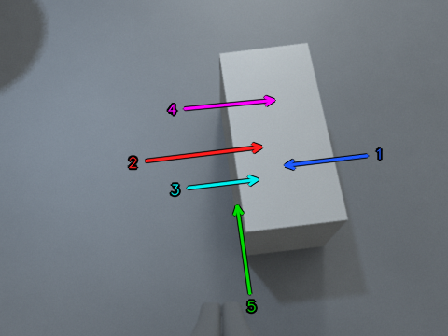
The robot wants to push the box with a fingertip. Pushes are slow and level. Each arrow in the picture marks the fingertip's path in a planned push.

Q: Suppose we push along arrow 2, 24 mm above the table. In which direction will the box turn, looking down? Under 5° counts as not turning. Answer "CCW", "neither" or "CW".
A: neither
